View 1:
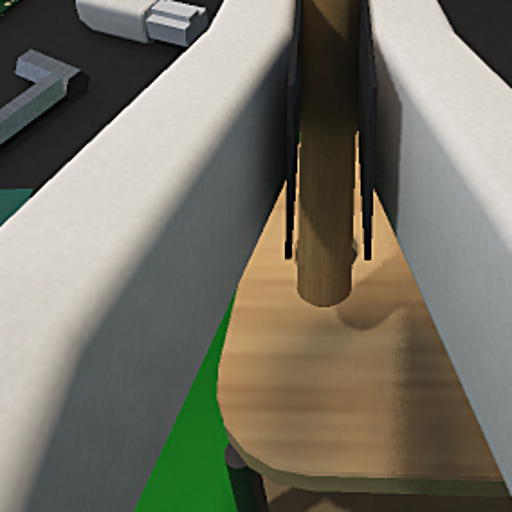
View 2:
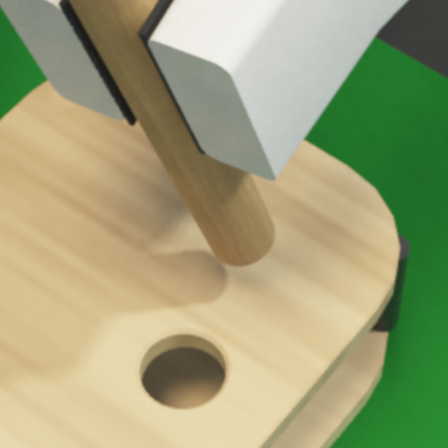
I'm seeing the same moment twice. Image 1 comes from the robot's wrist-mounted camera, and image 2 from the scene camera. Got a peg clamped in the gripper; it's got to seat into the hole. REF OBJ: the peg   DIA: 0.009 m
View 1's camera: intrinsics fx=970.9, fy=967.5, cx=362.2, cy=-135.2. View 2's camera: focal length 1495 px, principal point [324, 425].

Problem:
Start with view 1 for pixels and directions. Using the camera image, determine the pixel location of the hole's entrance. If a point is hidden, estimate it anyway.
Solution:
[326, 249]

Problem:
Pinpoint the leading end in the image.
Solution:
[324, 293]

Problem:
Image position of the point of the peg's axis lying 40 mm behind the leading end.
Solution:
[330, 69]

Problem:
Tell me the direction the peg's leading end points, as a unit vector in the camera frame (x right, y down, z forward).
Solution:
[-0.03, 0.98, 0.22]

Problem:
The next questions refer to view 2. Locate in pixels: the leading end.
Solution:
[244, 239]

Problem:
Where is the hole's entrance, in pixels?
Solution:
[182, 368]

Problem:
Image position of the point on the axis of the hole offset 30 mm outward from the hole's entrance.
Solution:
[170, 239]

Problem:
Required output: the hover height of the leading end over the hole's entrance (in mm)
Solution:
8.7 mm

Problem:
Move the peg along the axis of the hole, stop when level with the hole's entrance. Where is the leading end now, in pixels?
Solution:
[244, 275]

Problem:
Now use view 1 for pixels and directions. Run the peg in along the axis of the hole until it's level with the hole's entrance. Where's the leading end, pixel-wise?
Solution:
[329, 329]

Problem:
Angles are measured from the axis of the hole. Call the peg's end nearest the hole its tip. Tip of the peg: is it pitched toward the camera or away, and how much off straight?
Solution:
Toward, 12°

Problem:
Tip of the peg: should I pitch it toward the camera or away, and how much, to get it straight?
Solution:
Away, 12°

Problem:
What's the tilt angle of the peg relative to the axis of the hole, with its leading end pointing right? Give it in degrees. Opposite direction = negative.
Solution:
-9

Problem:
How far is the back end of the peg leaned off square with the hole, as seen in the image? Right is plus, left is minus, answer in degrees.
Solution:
9°

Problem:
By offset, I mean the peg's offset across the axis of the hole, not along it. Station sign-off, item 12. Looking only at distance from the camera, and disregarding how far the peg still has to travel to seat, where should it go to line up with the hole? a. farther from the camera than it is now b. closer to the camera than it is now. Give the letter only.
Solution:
a

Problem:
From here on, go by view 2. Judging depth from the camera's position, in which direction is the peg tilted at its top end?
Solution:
Toward the camera's position
